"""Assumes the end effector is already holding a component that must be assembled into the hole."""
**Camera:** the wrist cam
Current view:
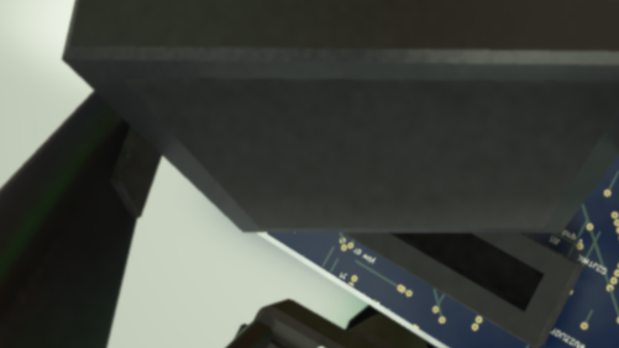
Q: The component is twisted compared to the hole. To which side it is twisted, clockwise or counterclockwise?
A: Counterclockwise
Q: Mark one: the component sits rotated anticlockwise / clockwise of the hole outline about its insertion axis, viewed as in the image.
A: anticlockwise
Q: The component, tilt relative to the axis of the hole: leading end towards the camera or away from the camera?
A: Away
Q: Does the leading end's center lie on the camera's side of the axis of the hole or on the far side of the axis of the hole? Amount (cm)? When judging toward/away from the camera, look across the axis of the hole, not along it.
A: 0.39 cm to the camera's side
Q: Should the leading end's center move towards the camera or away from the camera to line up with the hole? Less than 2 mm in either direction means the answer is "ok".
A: Away
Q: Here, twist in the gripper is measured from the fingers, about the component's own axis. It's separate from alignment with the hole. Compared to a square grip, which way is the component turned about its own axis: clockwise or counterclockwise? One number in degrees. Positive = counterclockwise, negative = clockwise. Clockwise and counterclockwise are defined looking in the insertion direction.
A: 0
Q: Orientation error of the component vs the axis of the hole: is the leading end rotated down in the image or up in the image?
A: Down
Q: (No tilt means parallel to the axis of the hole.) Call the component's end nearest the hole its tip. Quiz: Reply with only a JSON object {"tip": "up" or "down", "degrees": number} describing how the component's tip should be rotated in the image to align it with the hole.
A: {"tip": "up", "degrees": 13}
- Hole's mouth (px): (411, 222)
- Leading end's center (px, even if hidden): (403, 213)
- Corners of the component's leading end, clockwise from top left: (253, 198), (553, 198), (554, 229), (249, 228)
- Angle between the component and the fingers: 70°
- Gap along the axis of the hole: 1.84 cm
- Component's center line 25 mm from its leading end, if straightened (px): (359, 196)
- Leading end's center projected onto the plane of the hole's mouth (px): (428, 222)
